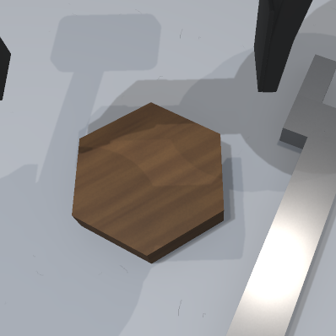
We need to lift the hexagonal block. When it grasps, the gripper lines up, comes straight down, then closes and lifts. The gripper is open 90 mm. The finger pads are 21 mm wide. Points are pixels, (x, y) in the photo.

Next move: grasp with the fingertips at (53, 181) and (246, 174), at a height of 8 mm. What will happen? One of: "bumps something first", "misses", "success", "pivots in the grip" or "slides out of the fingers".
success
